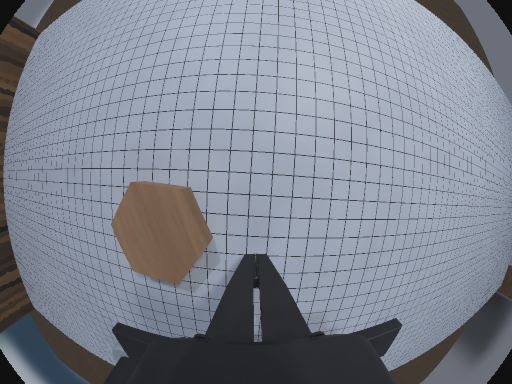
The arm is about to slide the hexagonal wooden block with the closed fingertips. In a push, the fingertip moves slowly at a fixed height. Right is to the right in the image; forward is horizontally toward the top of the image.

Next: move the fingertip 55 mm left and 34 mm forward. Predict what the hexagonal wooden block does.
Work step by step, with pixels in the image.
The push goes from [255, 257] to [182, 213].
In the image, it goes mostly left.
The center of mass is at [158, 231].
The push's line passes above the center of mass.
Pushing left, above the center of mass, turns it counterclockwise.
Answer: It slides, and turns counterclockwise by about 25° (seen from above).
